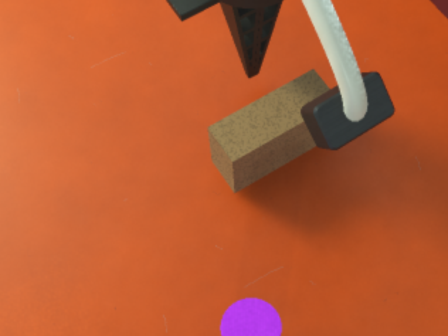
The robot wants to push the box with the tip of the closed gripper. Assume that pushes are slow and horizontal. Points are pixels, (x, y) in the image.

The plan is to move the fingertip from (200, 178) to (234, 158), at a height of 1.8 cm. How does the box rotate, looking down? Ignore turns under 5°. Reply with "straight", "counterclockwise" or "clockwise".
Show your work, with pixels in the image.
In the image, it goes mostly right.
The center of mass is at (273, 132).
The push's line passes through the center of mass.
Pushing right, through the center of mass, slides it with almost no turn.
Answer: straight
